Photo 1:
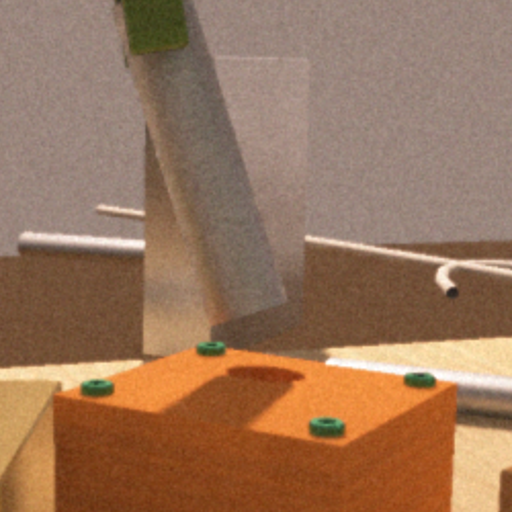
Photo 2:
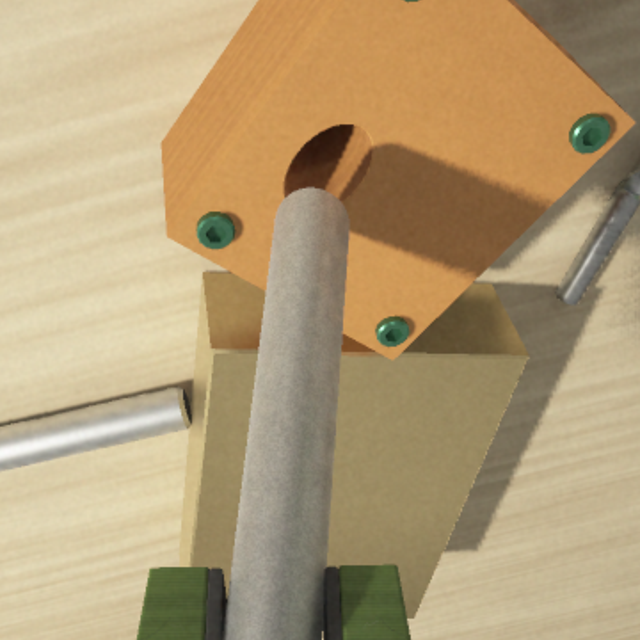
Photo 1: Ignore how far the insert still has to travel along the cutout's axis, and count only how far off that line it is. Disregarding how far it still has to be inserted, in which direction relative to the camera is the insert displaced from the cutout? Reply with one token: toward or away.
away
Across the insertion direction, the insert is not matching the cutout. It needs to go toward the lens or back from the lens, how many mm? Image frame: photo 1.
Toward the lens, 4 mm.
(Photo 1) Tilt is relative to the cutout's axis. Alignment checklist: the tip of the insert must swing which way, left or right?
left
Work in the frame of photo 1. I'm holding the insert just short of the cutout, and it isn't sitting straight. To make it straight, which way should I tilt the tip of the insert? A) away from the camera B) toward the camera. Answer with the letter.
A
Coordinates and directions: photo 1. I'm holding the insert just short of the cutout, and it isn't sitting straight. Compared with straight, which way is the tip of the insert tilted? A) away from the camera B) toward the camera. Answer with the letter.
B
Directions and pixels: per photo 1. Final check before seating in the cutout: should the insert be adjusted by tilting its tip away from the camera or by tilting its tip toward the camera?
It should be adjusted by tilting its tip 11° away from the camera.
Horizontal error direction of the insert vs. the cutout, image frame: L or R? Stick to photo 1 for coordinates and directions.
L
